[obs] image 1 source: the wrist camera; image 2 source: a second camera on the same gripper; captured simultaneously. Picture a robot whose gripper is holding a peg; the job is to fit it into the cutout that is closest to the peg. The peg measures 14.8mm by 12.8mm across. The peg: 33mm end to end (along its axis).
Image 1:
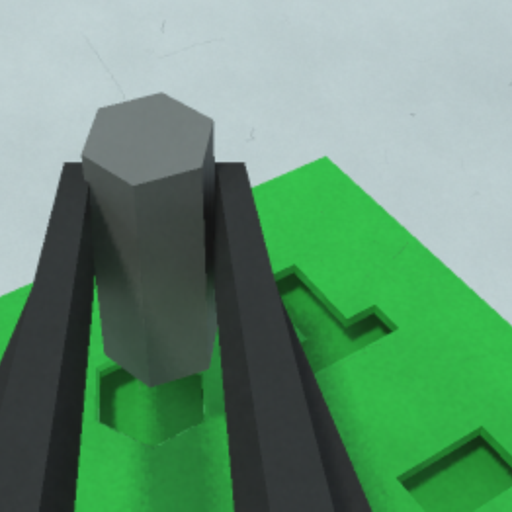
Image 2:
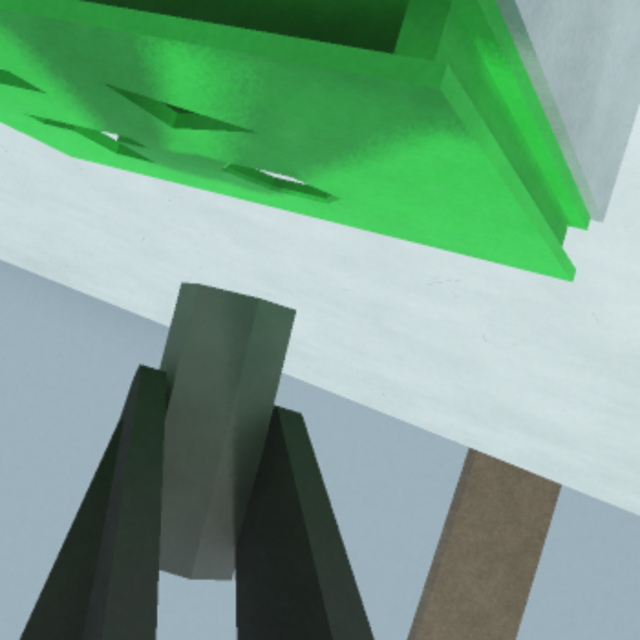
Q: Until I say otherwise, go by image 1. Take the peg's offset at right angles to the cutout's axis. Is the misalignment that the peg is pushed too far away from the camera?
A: No
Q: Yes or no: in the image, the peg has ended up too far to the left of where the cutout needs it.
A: No
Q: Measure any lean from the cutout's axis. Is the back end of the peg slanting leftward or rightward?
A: It slants leftward.
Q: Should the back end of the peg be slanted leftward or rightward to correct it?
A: It should be slanted rightward.
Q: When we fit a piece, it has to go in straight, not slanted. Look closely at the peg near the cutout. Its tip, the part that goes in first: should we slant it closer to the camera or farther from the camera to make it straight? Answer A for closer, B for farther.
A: A
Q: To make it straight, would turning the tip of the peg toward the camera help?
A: Yes
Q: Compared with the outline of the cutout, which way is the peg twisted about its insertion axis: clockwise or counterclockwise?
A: It's twisted clockwise.
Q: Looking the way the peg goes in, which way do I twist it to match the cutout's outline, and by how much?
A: Counterclockwise, 12.8°
